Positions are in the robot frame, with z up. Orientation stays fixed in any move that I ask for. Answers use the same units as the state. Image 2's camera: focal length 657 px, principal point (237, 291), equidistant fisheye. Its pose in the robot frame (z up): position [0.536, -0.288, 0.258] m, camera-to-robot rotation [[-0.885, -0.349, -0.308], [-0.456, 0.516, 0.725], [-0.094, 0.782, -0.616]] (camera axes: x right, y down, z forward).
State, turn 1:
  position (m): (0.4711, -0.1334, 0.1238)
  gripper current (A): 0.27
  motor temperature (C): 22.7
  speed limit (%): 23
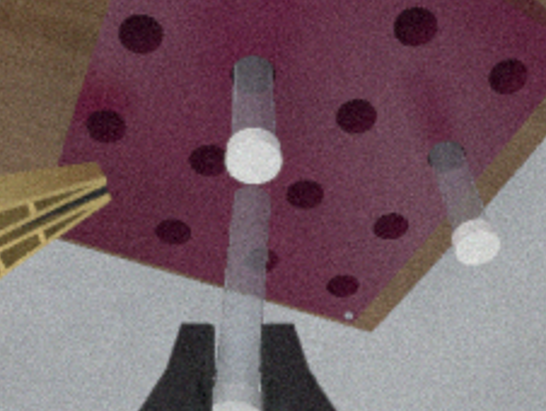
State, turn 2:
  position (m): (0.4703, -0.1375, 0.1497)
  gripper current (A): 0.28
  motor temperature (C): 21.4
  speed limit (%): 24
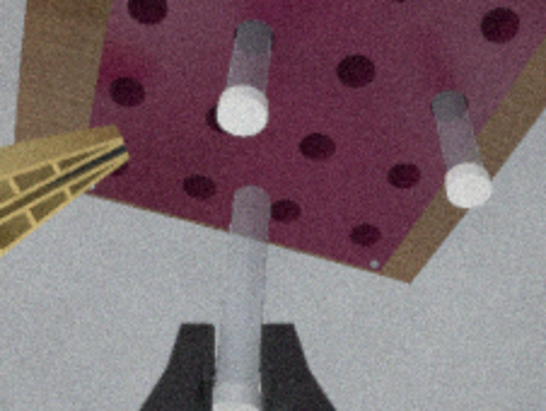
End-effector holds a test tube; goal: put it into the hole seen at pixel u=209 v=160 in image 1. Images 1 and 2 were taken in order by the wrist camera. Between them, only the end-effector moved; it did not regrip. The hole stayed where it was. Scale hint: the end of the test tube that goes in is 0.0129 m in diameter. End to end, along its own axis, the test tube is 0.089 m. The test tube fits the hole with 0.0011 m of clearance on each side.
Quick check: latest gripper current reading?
0.28 A

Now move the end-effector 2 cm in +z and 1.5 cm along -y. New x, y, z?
(0.4703, -0.1525, 0.1697)

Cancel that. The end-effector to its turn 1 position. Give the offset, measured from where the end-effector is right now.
(0.0008, 0.0041, -0.0259)
